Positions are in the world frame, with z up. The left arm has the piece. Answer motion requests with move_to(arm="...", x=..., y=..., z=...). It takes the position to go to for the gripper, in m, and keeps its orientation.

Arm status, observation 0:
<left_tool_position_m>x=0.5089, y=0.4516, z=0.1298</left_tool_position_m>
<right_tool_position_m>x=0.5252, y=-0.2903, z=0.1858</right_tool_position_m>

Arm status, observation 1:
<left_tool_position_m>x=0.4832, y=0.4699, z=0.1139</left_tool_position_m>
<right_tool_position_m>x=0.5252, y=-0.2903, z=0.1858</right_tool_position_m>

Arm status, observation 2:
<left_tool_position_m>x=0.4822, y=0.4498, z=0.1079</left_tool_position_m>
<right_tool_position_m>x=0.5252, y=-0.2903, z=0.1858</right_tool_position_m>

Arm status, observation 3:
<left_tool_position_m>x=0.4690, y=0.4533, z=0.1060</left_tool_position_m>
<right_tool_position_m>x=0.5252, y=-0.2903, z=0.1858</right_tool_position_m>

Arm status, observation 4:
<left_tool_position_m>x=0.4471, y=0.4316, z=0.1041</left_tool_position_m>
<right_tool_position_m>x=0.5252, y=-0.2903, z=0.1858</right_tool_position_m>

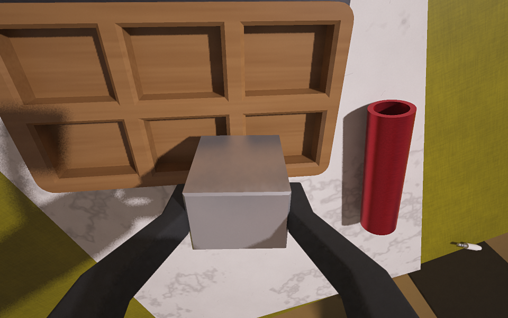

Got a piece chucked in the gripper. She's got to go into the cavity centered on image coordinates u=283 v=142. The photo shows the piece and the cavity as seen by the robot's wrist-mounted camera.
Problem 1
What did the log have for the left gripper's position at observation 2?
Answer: x=0.4822, y=0.4498, z=0.1079
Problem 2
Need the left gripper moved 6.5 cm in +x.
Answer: move_to(arm="left", x=0.5121, y=0.4316, z=0.1041)
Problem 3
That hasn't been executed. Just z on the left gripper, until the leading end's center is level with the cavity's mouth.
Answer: move_to(arm="left", x=0.4471, y=0.4316, z=0.1019)
